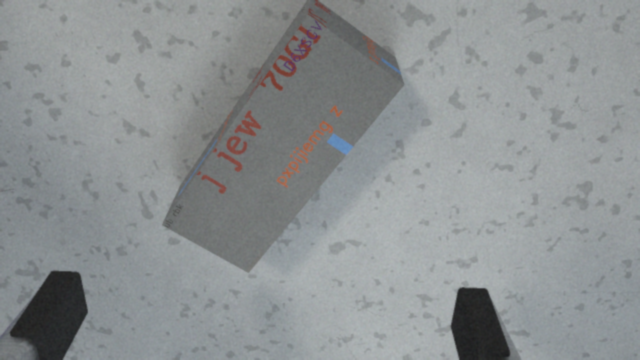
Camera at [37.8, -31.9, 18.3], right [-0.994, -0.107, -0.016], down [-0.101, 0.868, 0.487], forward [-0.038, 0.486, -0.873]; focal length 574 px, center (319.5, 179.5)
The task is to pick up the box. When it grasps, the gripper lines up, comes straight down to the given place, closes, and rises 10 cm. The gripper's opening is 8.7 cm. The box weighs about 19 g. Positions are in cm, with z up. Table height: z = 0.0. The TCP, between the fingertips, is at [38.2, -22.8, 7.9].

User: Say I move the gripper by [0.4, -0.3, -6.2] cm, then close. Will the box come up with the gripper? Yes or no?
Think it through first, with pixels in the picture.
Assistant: Open fingertips: [143, 159] and [409, 171]
Their height above the table: 1.7 cm
Way in: clear.
The fingers overlap it by 0.9 cm from their tips.
Width at the pads: 4.5 cm
Once gripped, the pads press on it about 20° from head-on.
Weight: about 19 g
Center of mass: [278, 141], 0.8 cm horizontally from the middle of where it's gripped
The pads can hold that.
Answer: Yes
